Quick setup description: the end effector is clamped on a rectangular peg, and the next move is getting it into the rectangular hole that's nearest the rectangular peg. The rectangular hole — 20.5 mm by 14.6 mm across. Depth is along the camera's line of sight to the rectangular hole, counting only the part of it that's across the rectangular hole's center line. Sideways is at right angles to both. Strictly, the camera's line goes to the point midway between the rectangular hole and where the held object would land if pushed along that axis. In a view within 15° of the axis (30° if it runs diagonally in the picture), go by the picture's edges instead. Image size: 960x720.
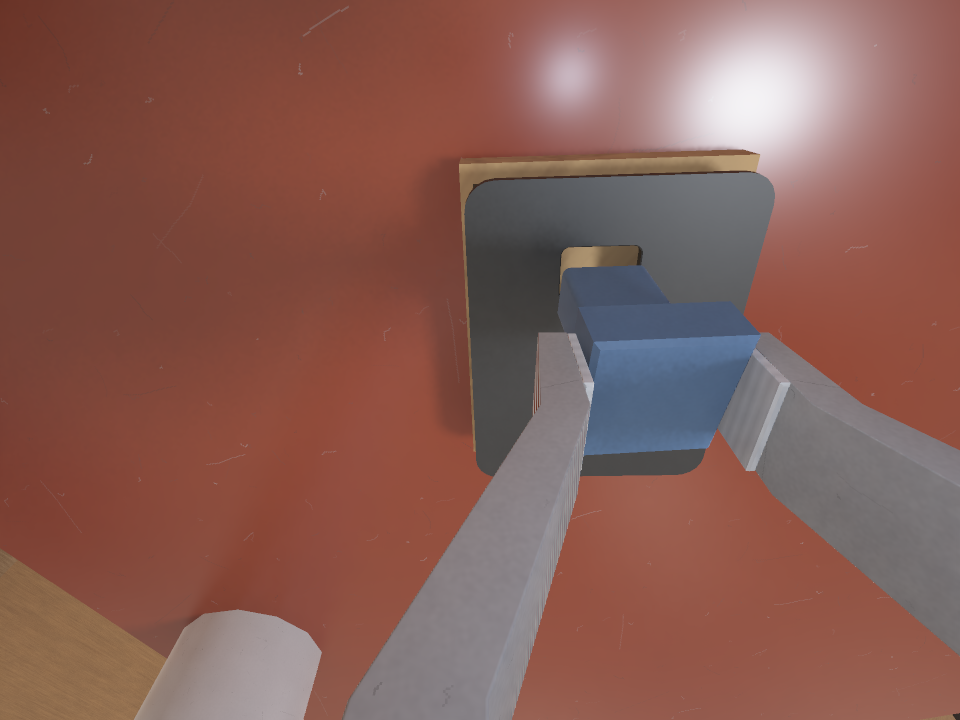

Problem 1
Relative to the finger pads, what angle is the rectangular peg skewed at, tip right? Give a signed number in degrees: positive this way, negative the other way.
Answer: -4
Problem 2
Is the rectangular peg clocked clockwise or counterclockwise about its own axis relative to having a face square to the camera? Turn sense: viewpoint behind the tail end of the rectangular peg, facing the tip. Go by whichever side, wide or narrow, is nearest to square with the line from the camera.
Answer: Clockwise
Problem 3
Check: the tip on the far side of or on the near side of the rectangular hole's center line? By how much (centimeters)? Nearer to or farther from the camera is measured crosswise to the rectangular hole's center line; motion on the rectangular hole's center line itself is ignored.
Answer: Near side, 0.2 cm
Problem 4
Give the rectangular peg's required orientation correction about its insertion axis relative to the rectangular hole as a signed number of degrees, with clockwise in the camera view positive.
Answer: -2°
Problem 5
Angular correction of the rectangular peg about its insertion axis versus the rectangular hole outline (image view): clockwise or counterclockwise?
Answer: counterclockwise
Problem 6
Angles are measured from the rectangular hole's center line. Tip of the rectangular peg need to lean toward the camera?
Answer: No
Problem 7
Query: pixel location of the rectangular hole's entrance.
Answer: (599, 273)
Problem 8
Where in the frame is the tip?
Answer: (600, 292)
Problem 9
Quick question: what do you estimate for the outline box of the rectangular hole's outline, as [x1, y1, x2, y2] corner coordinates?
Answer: [558, 245, 642, 300]
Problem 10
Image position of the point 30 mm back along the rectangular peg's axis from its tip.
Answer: (643, 374)
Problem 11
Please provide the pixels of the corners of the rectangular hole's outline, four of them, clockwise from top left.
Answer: (561, 247), (642, 245), (635, 298), (558, 300)
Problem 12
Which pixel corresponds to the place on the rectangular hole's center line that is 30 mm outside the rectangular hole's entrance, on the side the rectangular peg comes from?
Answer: (628, 325)
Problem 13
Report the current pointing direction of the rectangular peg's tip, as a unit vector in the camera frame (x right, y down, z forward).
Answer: [-0.08, -0.63, 0.77]
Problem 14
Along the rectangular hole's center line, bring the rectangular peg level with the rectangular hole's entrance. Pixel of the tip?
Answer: (590, 272)
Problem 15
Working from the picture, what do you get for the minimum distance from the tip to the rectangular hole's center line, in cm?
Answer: 0.2 cm
